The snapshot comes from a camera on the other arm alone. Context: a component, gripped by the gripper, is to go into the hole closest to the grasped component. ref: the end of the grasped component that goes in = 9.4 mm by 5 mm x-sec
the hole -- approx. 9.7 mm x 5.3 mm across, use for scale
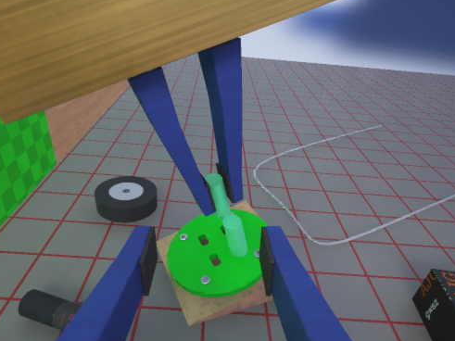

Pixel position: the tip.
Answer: x=223, y=218
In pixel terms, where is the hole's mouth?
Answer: x=225, y=229
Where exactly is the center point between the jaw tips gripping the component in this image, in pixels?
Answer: x=219, y=200
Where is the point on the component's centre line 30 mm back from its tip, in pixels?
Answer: x=213, y=180
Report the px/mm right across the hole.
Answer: 1.5
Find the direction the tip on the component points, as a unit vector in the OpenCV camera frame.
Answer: [0.21, 0.75, 0.63]
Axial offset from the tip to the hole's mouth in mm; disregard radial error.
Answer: 11.4 mm
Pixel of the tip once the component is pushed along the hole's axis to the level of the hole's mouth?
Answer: x=227, y=231
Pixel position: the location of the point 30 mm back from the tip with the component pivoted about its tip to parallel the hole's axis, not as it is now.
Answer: x=213, y=181
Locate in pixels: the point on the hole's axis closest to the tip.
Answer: x=222, y=217
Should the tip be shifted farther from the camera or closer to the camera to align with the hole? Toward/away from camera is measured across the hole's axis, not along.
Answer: farther
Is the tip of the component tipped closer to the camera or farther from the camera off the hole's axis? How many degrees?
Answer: closer, 2°
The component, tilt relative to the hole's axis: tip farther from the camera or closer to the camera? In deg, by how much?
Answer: closer, 2°
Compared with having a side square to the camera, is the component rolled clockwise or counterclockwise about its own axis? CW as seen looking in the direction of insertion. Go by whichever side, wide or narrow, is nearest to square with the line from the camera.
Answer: counterclockwise
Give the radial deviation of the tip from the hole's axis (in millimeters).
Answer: 1.9 mm
